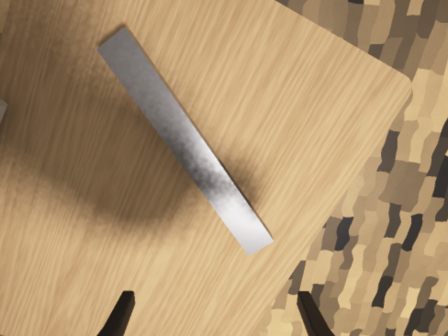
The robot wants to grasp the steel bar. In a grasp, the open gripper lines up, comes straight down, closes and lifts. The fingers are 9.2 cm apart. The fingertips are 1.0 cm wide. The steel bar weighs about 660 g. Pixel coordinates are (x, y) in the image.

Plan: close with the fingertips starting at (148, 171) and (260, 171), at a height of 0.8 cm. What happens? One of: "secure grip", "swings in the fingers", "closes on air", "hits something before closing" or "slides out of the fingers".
swings in the fingers
